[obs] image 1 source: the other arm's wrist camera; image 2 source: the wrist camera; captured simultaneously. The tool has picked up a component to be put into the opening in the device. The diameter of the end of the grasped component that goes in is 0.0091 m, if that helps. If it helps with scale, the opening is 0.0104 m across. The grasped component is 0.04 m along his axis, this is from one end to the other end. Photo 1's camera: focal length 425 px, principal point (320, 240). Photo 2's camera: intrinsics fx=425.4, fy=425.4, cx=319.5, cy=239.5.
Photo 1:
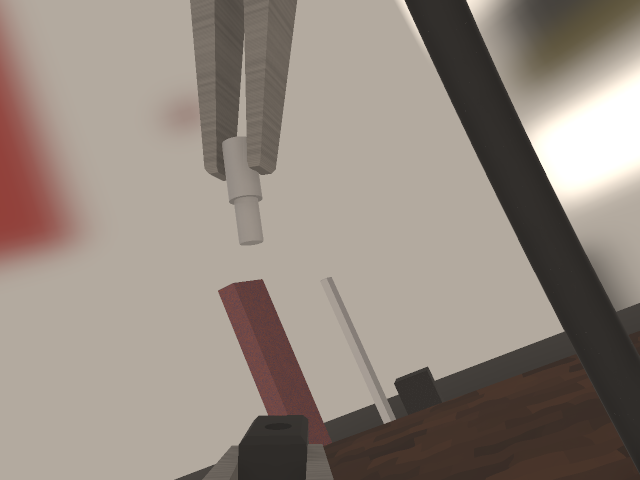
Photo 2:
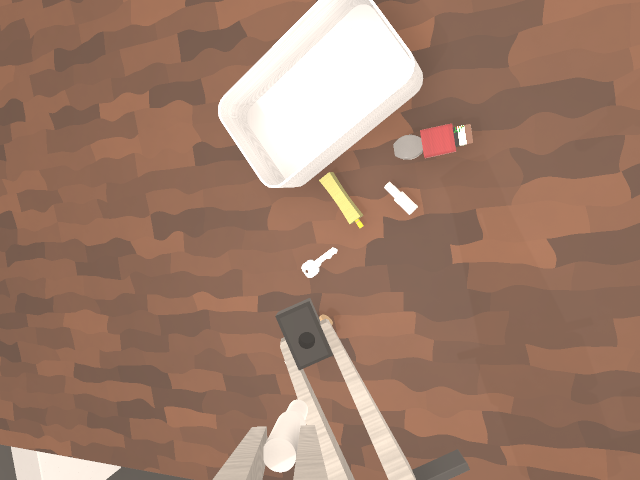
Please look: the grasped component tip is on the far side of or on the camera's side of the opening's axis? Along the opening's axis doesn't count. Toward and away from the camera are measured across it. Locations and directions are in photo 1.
Camera's side
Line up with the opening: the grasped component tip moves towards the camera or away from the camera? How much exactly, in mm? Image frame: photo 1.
Away, 14.2 mm
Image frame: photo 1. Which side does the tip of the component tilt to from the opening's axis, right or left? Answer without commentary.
Right
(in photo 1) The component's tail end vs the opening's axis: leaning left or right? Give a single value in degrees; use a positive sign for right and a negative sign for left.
-8
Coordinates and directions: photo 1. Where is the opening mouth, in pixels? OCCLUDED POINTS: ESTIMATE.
(278, 426)
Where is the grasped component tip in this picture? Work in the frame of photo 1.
(251, 243)
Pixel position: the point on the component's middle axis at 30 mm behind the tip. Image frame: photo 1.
(241, 167)
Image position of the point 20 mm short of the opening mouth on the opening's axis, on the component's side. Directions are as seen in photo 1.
(278, 371)
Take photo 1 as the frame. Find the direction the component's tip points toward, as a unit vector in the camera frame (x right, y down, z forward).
[0.16, 0.97, -0.18]
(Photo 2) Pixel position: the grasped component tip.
(298, 409)
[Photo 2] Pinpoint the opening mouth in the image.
(306, 340)
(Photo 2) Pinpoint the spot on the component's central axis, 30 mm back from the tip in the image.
(284, 441)
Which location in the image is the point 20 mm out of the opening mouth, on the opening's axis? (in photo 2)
(305, 347)
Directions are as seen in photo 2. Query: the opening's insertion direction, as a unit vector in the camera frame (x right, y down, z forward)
[0.00, 0.04, 1.00]
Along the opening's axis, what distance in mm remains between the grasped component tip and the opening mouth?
67.8 mm
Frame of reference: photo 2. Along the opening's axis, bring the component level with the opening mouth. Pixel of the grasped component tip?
(303, 369)
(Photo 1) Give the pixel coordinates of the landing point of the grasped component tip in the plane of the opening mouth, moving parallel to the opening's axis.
(248, 437)
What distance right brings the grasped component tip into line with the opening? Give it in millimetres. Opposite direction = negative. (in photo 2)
1.9
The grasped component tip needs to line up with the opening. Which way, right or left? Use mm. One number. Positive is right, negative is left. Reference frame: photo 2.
1.9
